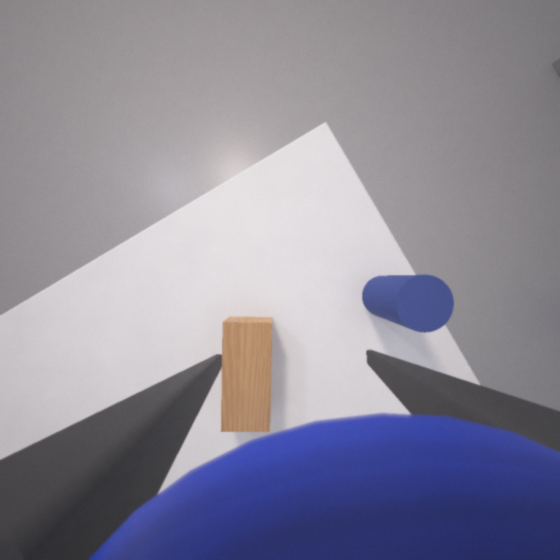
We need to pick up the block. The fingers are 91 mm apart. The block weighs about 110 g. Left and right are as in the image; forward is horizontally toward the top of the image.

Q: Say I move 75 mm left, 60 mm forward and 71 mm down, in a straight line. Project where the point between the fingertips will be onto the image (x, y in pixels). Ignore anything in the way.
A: [206, 267]

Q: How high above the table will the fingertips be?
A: 52 mm

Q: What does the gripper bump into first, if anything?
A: Nothing

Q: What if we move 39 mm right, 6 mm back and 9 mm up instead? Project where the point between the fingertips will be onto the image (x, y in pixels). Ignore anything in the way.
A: [360, 373]

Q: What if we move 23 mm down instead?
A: [292, 348]

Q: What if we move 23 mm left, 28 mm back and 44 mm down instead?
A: [262, 375]

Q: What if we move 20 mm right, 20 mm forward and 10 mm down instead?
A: [323, 323]
